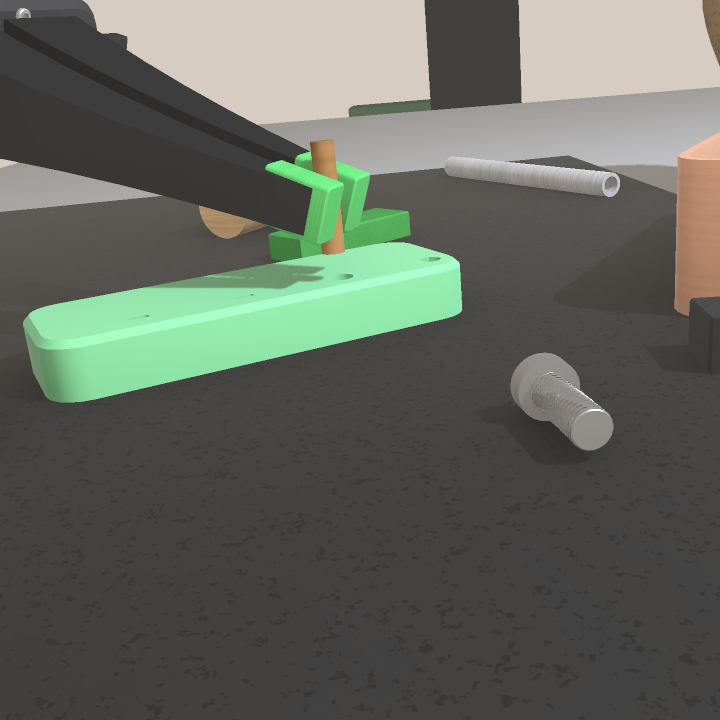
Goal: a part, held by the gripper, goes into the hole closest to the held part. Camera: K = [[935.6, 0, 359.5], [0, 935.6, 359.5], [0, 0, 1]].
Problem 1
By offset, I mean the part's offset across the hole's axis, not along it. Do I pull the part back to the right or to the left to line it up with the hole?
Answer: right
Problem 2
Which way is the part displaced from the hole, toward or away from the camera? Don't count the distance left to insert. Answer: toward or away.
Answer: toward
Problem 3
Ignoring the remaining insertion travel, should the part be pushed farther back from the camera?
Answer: Yes.
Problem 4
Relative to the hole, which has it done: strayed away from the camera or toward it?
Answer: toward
